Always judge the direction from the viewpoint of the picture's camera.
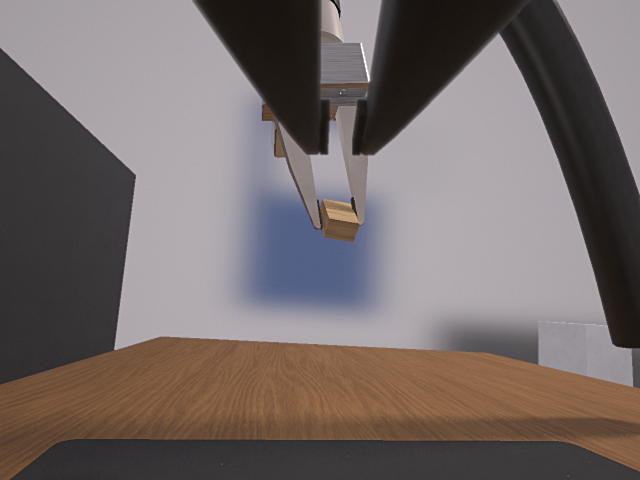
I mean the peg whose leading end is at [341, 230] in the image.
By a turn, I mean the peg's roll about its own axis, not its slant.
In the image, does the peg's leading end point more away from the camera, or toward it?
toward
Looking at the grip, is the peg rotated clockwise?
yes
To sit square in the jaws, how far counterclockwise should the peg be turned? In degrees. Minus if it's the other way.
13
